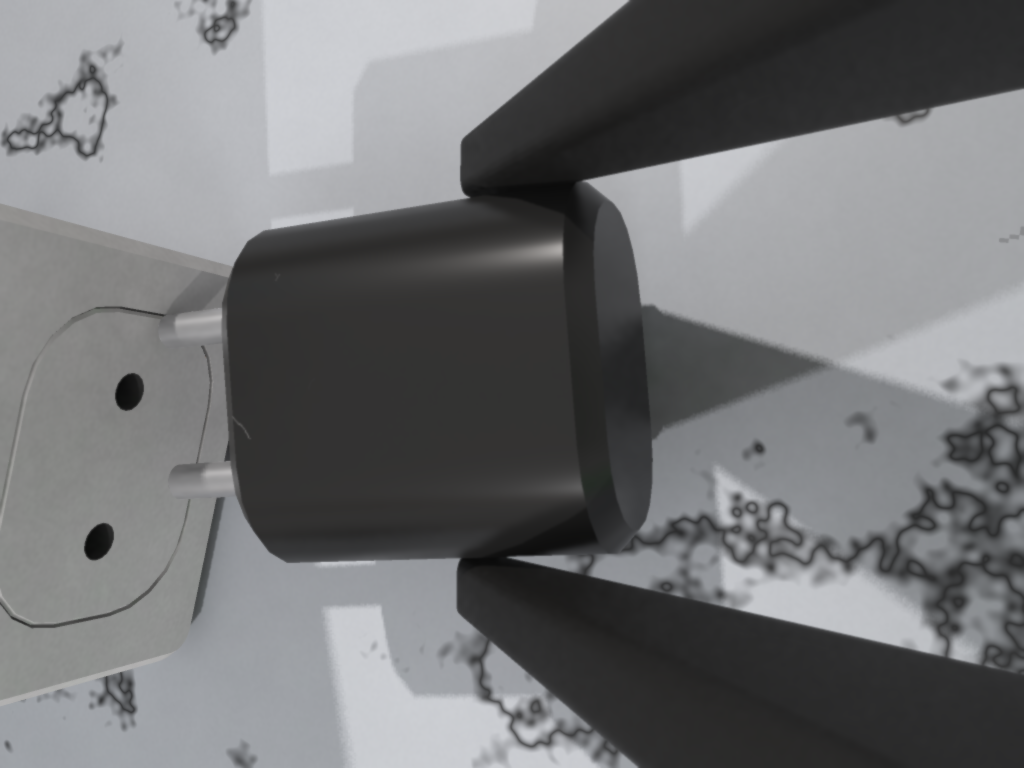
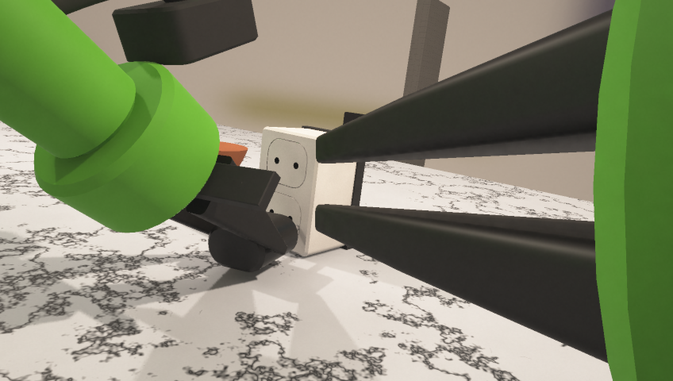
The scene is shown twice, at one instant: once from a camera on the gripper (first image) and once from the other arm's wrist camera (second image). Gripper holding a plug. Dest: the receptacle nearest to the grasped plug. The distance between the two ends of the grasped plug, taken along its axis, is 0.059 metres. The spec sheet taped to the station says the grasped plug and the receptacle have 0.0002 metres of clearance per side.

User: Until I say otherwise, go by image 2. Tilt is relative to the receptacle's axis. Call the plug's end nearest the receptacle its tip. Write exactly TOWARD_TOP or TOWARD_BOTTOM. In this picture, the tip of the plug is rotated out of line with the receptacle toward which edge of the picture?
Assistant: TOWARD_TOP

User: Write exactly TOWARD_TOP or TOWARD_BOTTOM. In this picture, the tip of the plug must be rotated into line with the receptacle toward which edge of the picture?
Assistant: TOWARD_BOTTOM

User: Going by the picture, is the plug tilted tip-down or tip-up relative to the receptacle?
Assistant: tip-up

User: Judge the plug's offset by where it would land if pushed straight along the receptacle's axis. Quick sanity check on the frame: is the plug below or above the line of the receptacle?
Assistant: Below

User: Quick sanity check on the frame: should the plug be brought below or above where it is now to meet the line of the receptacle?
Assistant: Above

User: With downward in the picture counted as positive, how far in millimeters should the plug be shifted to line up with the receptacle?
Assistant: -7.0 mm

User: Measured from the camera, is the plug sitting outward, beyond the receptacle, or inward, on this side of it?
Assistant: Inward

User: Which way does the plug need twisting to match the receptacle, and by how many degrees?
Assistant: Clockwise, 3°

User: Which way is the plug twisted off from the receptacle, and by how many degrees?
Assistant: Counterclockwise, 3°

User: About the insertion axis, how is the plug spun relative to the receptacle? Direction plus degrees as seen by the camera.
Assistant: CCW 3°

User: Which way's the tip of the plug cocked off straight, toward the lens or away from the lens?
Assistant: Away
